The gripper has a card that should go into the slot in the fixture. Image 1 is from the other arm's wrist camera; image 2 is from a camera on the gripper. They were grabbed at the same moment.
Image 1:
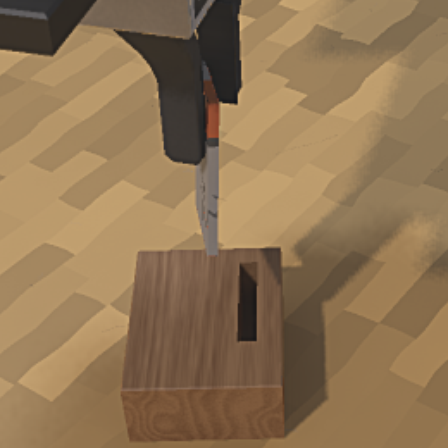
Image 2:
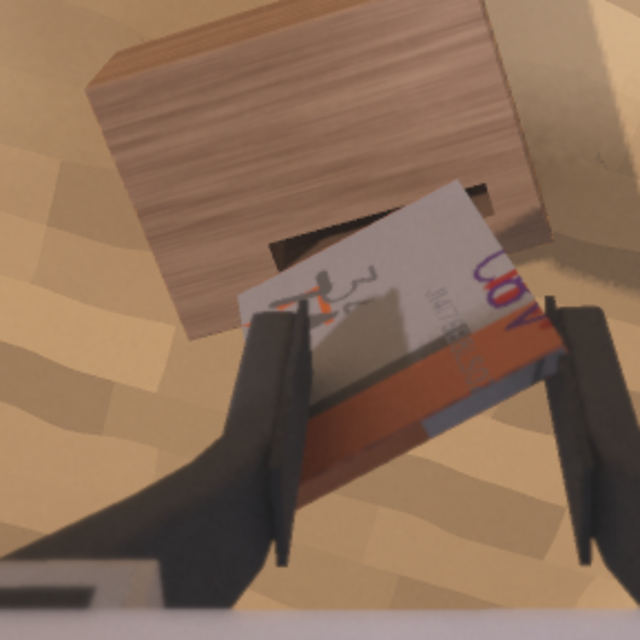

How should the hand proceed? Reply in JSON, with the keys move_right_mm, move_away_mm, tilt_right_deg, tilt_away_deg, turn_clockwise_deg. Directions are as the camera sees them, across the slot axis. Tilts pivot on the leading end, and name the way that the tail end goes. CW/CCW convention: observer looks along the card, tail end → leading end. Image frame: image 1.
{"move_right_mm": 7.6, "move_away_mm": -0.7, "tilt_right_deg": -5, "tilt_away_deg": -11, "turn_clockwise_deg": 9}
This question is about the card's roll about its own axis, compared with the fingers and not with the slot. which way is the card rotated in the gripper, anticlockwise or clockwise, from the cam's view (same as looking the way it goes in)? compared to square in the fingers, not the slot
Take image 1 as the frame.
anticlockwise
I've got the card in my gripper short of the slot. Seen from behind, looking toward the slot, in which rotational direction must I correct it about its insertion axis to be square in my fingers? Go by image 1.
Clockwise
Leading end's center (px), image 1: (206, 229)
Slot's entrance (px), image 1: (247, 300)
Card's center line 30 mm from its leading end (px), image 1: (206, 90)
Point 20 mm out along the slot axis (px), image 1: (242, 228)
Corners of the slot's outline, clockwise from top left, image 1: (239, 262), (257, 262), (256, 341), (237, 341)
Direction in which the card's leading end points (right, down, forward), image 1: [-0.04, 0.83, 0.56]
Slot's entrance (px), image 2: (380, 229)
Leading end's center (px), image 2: (351, 244)
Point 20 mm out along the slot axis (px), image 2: (374, 312)
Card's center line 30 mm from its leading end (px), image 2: (416, 417)
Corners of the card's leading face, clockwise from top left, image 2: (237, 294), (456, 177), (465, 194), (247, 311)
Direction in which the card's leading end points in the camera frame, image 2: [-0.16, -0.34, 0.93]
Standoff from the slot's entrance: 19.9 mm
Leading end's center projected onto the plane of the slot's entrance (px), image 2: (360, 170)
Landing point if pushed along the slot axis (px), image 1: (213, 301)
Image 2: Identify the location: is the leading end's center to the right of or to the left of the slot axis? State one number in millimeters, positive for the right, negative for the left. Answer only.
-2.9
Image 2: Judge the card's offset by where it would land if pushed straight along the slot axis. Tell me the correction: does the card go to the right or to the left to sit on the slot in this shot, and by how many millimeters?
To the right, 2.9 millimeters
